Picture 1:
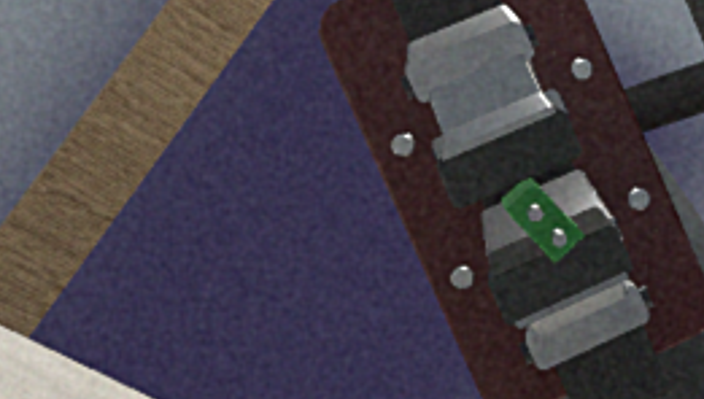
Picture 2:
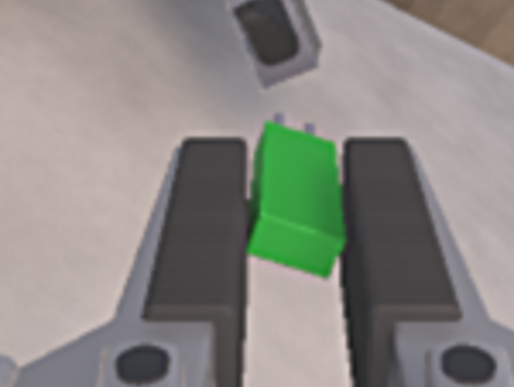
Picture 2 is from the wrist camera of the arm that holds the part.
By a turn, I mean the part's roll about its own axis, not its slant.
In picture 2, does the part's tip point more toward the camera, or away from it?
away
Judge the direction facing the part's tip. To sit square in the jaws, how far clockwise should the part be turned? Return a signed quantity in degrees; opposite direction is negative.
19
